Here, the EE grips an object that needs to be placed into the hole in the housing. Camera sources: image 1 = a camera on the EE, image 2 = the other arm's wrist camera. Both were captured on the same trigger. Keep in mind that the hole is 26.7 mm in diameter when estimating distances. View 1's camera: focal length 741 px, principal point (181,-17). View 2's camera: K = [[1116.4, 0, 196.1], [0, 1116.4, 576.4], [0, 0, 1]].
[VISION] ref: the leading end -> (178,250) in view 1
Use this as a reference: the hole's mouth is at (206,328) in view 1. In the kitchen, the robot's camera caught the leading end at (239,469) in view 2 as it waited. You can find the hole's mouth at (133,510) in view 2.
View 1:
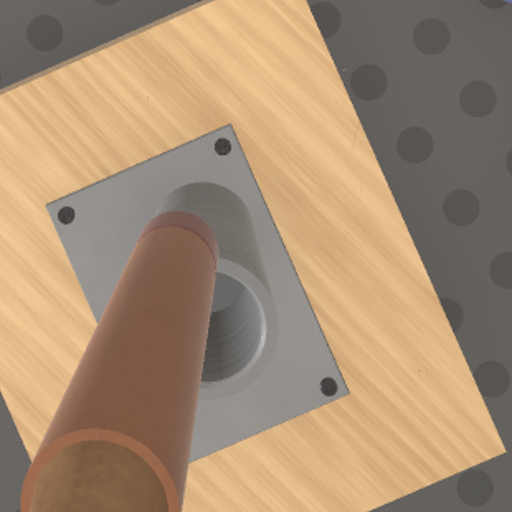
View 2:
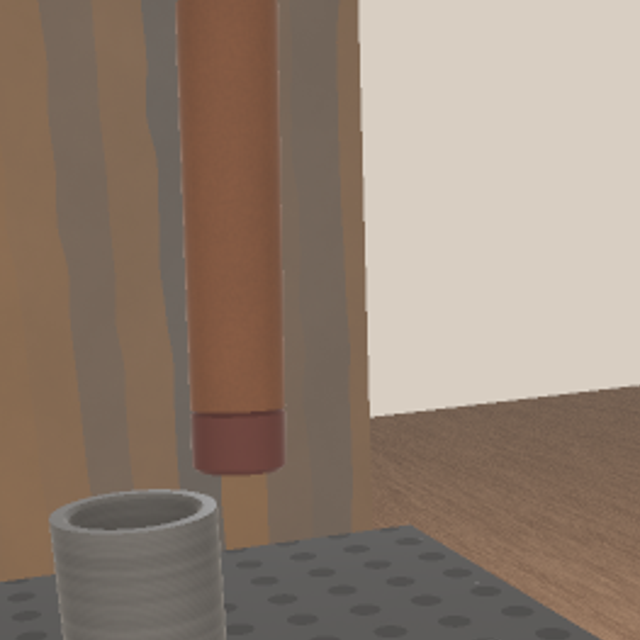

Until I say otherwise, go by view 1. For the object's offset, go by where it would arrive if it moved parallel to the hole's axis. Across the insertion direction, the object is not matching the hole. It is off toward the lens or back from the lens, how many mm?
Toward the lens, 21 mm.

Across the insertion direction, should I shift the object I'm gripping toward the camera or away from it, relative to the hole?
I should shift it away from the camera.

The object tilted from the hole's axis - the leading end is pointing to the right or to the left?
right

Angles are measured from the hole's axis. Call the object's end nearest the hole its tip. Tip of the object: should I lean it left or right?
Left.
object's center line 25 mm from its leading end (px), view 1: (164,295)
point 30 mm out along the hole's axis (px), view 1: (209,398)
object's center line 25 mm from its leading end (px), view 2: (235,341)
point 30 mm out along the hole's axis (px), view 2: (118,361)
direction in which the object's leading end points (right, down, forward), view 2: [0.04, 0.97, 0.23]
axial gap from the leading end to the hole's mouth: 7 mm
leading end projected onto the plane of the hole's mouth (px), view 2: (241,505)
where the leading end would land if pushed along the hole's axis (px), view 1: (178,239)
